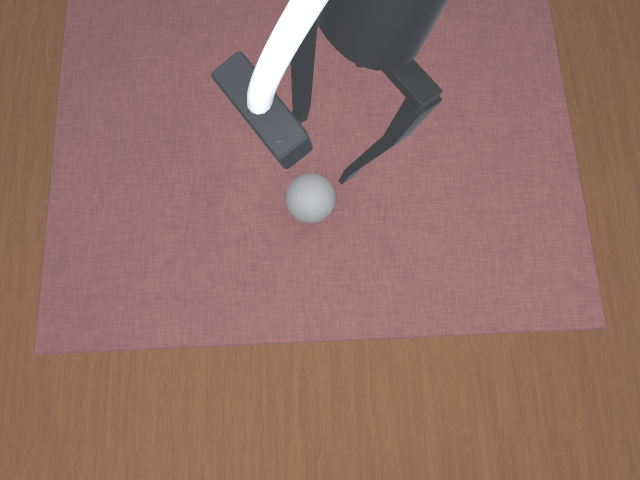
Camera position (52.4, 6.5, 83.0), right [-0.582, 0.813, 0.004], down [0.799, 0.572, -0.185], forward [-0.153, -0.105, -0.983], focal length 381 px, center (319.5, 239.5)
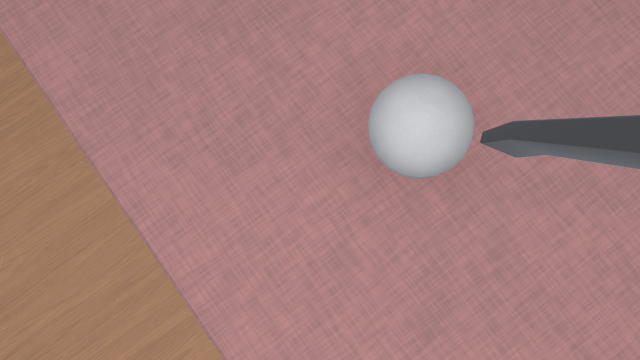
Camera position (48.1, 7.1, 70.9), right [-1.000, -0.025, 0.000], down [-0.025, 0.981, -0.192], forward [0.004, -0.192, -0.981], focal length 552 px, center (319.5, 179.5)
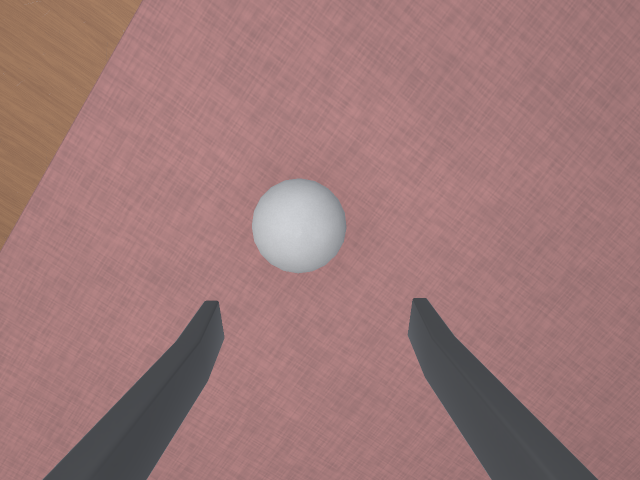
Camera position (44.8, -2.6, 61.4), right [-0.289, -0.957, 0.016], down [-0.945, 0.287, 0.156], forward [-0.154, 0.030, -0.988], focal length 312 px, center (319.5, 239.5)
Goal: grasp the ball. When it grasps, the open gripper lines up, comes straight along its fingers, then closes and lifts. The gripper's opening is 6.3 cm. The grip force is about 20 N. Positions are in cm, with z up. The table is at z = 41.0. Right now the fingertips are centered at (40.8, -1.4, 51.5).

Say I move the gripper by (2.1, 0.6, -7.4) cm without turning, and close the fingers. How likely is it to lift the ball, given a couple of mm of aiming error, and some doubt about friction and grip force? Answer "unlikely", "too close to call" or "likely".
likely
